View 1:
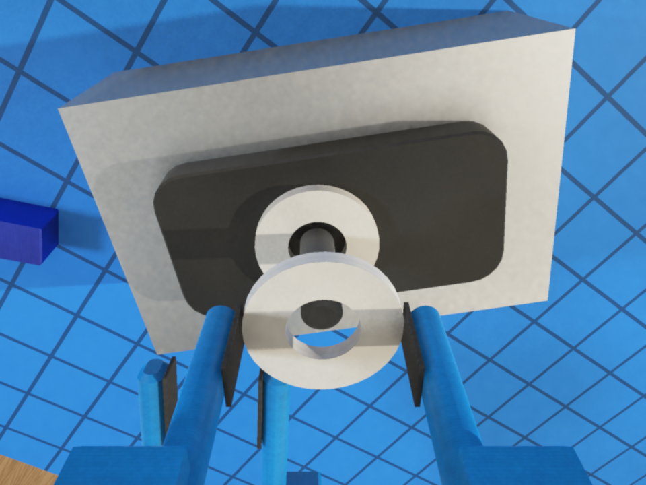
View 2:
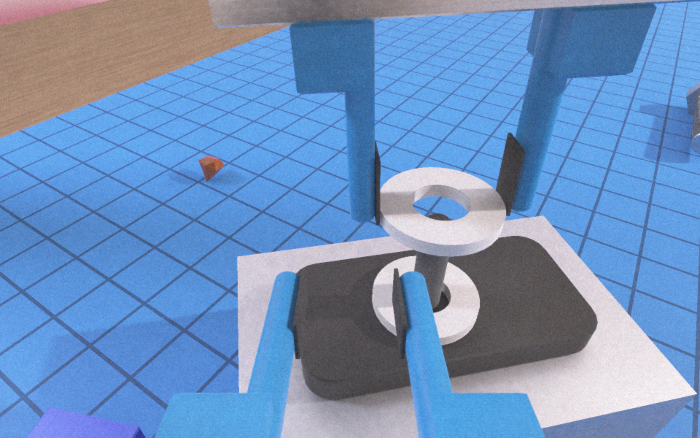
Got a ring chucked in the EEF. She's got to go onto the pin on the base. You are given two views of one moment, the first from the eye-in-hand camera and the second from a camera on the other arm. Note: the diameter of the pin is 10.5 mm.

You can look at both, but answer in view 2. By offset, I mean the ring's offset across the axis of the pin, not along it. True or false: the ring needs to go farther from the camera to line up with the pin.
False
